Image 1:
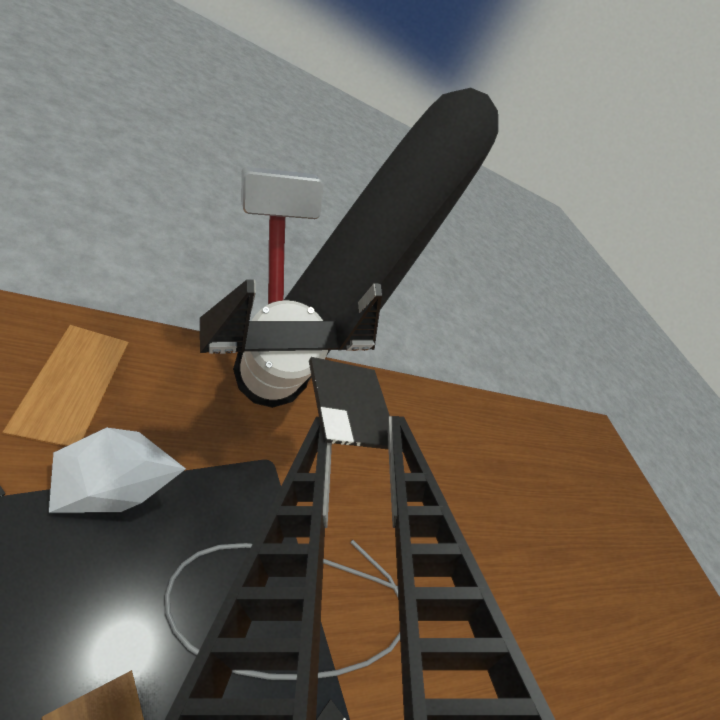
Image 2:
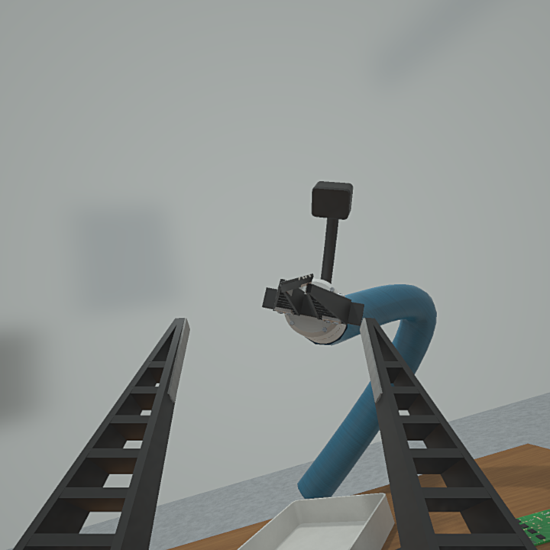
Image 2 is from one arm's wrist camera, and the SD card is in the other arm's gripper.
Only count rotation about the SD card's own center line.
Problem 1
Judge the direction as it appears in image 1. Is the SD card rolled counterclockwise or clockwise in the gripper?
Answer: Clockwise
